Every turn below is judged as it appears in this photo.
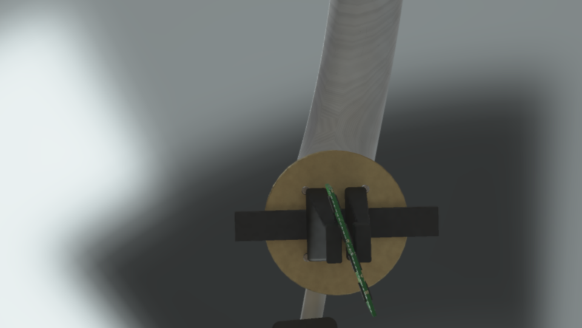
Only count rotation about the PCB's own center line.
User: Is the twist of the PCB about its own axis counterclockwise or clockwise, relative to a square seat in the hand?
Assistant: Counterclockwise
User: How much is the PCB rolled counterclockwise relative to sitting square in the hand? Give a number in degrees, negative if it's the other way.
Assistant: 18
